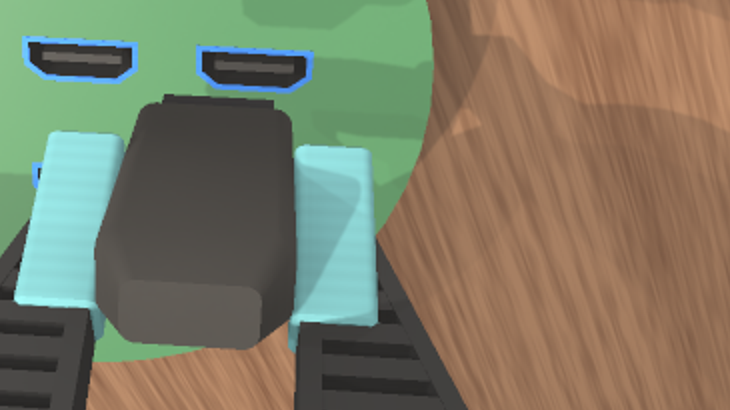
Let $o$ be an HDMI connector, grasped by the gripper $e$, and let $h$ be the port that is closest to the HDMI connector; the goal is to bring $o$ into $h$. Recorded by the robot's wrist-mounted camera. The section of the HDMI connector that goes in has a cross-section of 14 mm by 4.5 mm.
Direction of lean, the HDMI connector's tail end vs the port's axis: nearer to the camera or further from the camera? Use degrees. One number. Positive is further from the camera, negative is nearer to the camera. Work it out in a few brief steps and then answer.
If it were straight, the HDMI connector would be seen about 32° from end-on
It's seen about 22° from end-on
Its tail end leans 32 - 22 = 10° nearer to the camera, so its tip points further from the camera
Answer: -10
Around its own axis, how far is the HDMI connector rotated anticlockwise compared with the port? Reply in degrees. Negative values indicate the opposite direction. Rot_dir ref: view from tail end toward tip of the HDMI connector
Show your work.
Across its tip, its midline runs from (164, 109) to (272, 115)
Matched to the port, that would run from (164, 109) to (272, 115)
So it's rolled about 0°
Answer: 0
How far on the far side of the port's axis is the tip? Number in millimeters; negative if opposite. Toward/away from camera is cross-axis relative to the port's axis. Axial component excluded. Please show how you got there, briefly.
Tip at (218, 112), port at (253, 70)
Gap along the axis ≈ 14.3 mm
Pushed straight in, it lands at (224, 59)
Its miss has a component of 8.1 px nearer to the camera
Scale that way ≈ 6.22 px/mm
Offset = 8.1 / 6.22 = 1.3 mm
Answer: -1.3
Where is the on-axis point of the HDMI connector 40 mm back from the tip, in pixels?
(195, 275)
